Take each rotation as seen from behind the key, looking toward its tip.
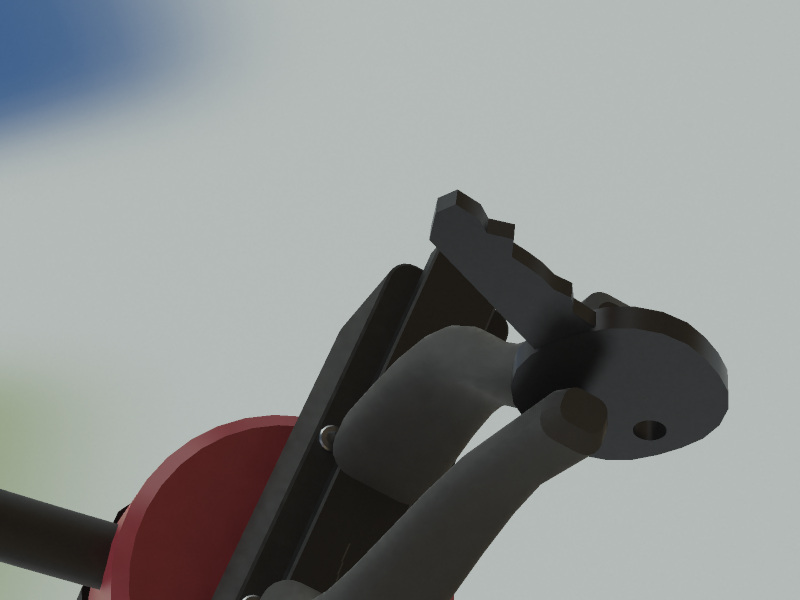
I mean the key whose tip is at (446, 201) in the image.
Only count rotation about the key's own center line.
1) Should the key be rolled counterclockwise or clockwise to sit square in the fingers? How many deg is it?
Counterclockwise, 20°
